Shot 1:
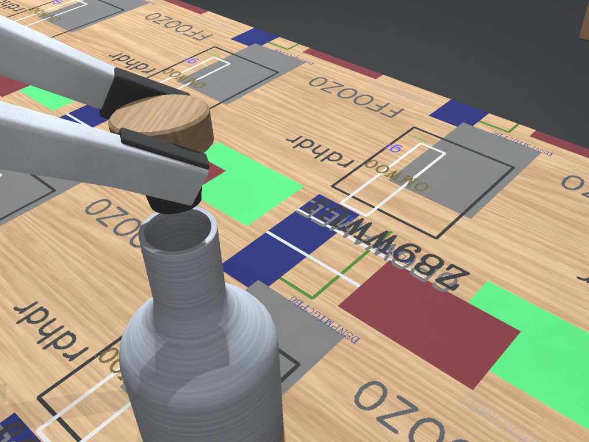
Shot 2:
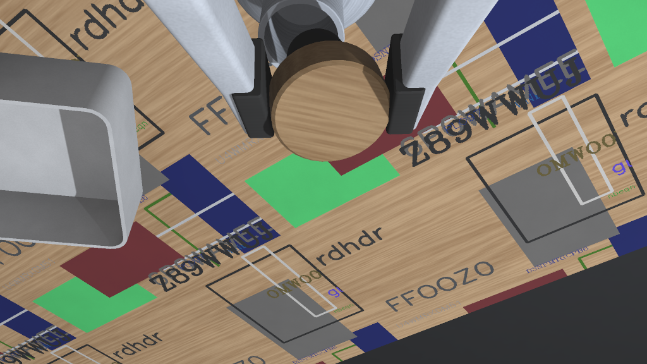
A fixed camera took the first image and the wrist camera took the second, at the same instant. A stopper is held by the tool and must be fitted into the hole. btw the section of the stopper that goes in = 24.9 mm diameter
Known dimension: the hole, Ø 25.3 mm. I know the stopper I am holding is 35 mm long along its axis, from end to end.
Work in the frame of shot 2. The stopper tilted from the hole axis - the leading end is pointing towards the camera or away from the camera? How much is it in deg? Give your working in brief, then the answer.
Leading end at (315, 55)
30 mm back along its center line: (329, 105)
If it were straight, that would be at (314, 107)
The difference has a component of 2.0 px towards the camera
At about 2.83 px/mm, that's 2.0 / 2.83 = 0.7 mm
Its tail end leans asin(0.7 / 30) = 1° that way, so its leading end points away from the camera
Answer: 1° away

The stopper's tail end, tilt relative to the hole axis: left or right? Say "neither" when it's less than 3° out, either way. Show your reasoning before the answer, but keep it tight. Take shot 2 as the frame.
Leading end at (315, 55)
30 mm back along its center line: (329, 105)
If it were straight, that would be at (314, 107)
The difference has a component of 14.7 px right
At about 3.42 px/mm, that's 14.7 / 3.42 = 4.3 mm
Its tail end leans asin(4.3 / 30) = 8° that way, so its leading end points left
Answer: right

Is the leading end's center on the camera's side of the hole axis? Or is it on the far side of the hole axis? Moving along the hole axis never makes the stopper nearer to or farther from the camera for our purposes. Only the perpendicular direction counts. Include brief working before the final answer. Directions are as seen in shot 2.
Shot 2: leading end at (315, 55), hole at (301, 38)
Shot 1: leading end at (175, 200), hole at (177, 228)
Let g be the gap along the axis, d the offset away from shot 2's camera, and s the offset to the right in shot 2
s ≈ 5.1 mm
In shot 2 it looks 5.0 mm out along the axis: 0.48 g + 0.88 d - 0.02 s = 5.0
In shot 1 it looks 10.4 mm out along the axis: 0.77 g - 0.05 d + 0.63 s = 10.4
Solving: g = 9.4 mm, d = 0.7 mm
Answer: far side
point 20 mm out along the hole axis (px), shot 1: (170, 186)
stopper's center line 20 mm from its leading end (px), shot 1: (166, 152)
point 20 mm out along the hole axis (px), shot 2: (299, 69)
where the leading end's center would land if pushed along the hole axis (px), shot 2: (316, 41)
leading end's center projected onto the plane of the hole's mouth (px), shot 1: (179, 220)

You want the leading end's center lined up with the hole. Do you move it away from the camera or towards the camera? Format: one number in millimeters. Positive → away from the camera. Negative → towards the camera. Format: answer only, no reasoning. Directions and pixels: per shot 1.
-5.0

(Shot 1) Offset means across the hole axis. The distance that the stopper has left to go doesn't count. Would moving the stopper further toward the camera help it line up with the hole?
Yes
